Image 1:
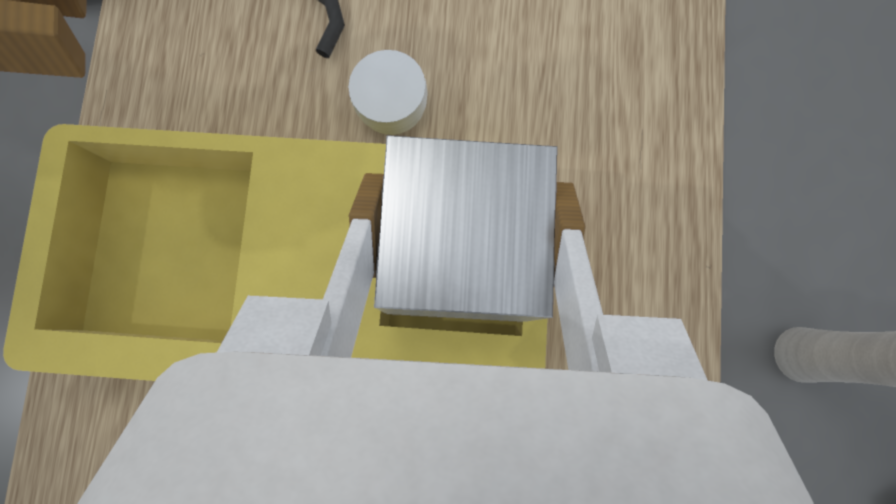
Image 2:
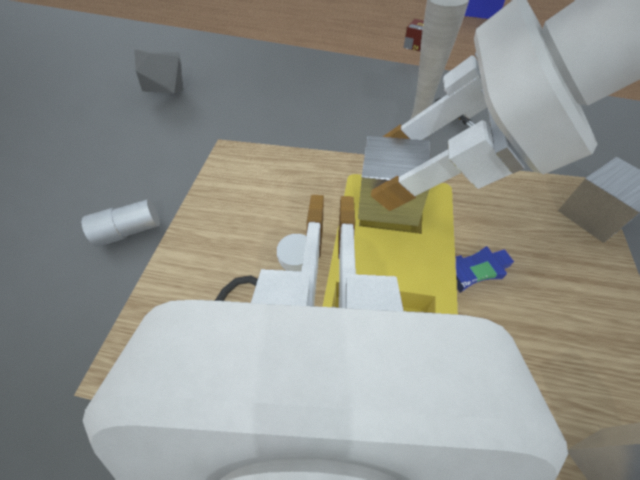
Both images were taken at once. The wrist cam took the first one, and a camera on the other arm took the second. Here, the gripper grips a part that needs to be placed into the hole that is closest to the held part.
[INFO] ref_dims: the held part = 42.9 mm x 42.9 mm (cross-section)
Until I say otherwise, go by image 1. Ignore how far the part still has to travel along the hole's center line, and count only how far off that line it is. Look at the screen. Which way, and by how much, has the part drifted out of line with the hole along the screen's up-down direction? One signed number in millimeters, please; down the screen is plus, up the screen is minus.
-2.8 mm

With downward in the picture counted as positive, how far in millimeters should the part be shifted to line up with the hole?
+2.8 mm

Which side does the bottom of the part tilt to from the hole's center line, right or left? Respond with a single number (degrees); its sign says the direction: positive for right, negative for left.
-3

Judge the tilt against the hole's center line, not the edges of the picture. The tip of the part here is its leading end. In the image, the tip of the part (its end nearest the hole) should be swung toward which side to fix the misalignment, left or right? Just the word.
right

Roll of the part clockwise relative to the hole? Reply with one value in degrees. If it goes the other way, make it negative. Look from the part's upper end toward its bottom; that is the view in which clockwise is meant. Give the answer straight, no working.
-1

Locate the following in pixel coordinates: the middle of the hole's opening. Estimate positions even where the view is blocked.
[455, 260]

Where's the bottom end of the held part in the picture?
[459, 249]

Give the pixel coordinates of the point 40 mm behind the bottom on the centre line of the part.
[467, 225]

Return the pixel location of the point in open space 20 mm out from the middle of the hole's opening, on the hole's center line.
[454, 250]

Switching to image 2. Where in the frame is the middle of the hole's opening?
[391, 206]

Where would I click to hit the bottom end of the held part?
[388, 201]

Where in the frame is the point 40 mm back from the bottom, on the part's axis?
[396, 159]

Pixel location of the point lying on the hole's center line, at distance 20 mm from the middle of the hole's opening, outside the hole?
[395, 188]

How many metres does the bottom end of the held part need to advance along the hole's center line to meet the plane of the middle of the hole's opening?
0.0038 m

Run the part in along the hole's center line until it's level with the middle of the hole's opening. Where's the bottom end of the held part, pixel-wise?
[388, 204]

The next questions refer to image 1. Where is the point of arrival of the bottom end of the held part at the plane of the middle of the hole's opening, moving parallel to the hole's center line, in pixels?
[459, 251]
